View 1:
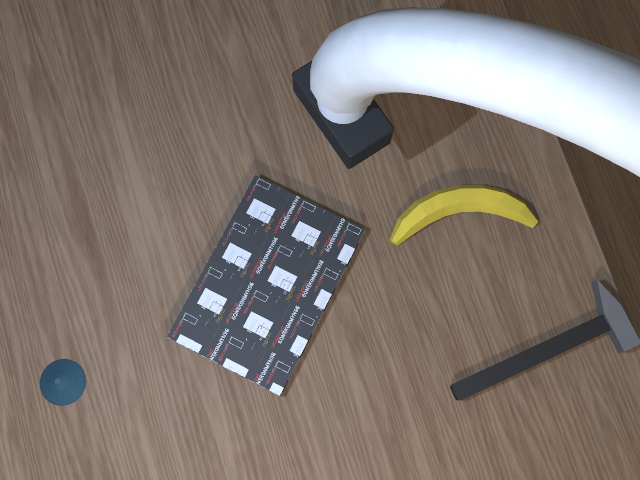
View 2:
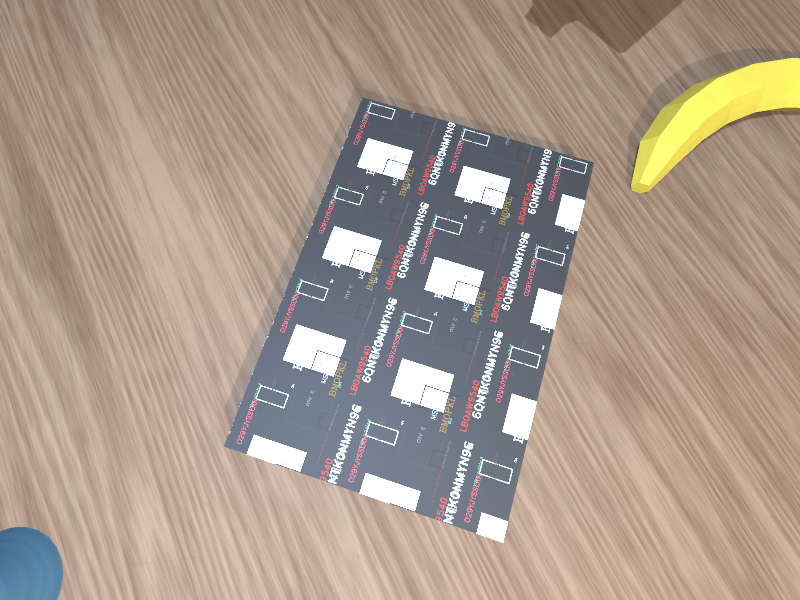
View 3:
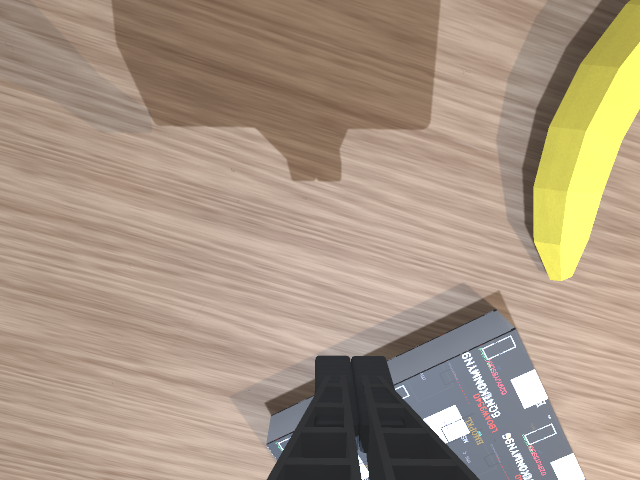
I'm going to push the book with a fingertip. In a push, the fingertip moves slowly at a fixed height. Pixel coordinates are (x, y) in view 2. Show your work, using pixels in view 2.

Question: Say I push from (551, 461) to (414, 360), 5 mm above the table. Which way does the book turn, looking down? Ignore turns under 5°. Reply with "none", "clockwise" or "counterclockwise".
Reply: Center of mass: (423, 298)
Looking along the push, its line passes 28 mm left of the center of mass.
Pushing on the left turns it clockwise.
Answer: clockwise
